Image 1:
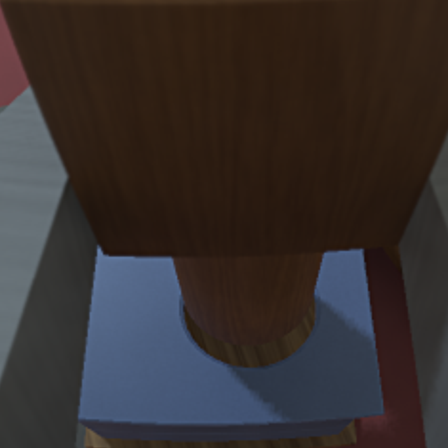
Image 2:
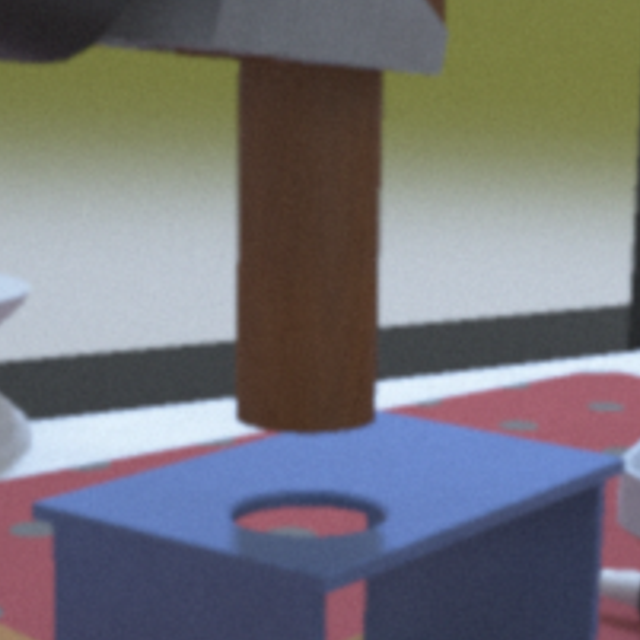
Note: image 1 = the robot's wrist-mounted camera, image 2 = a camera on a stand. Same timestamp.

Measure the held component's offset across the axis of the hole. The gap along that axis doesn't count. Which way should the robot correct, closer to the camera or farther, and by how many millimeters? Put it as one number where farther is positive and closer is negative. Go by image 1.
+0.8 mm
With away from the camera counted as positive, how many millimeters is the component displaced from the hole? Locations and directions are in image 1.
-0.8 mm
